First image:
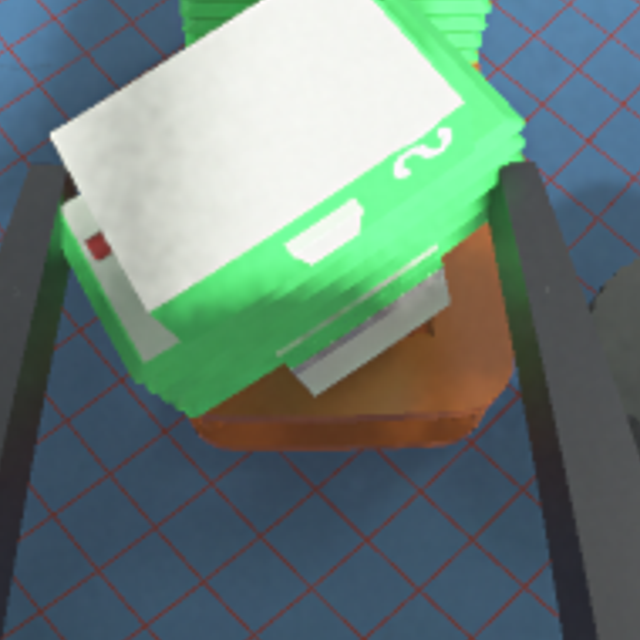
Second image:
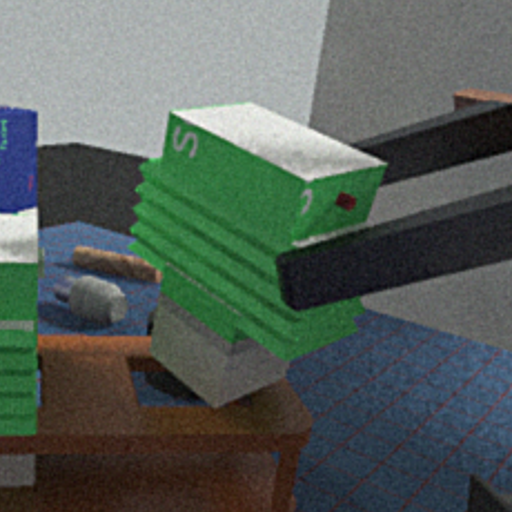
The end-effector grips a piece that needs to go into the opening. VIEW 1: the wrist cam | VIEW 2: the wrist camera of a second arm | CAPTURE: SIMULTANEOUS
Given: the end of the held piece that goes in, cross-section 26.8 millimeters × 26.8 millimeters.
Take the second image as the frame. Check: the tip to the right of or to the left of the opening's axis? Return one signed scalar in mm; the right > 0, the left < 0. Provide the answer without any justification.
7.7
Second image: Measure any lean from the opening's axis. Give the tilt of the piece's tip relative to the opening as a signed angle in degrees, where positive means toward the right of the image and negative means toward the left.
-5°
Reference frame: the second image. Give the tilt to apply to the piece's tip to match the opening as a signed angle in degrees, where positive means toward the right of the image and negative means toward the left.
+5°
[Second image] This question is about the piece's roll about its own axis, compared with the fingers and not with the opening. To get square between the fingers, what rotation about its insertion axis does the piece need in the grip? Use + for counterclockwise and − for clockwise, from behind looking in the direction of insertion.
-32°
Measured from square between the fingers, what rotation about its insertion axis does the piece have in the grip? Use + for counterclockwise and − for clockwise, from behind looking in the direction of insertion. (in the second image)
32°
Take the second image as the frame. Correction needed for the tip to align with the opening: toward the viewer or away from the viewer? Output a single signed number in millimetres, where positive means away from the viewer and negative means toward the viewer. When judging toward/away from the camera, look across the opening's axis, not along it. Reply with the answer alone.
-1.7
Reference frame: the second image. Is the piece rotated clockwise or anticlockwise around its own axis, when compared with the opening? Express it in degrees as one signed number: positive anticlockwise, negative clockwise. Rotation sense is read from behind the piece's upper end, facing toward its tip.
32
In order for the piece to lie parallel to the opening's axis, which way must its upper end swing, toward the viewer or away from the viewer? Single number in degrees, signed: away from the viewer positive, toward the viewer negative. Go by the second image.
10
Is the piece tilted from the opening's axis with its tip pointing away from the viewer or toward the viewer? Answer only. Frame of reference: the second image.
away
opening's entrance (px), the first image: (340, 258)
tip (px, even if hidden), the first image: (340, 291)
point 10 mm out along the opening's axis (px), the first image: (342, 235)
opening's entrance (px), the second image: (186, 378)
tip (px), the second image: (216, 367)
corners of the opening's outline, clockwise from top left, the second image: (126, 355), (225, 356), (253, 405), (140, 405)
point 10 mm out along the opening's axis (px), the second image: (190, 345)
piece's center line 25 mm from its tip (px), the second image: (236, 288)
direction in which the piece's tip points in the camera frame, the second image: [-0.13, 0.80, 0.58]
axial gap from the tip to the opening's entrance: 3.9 mm
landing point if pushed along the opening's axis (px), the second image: (214, 379)
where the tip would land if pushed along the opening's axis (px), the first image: (339, 299)
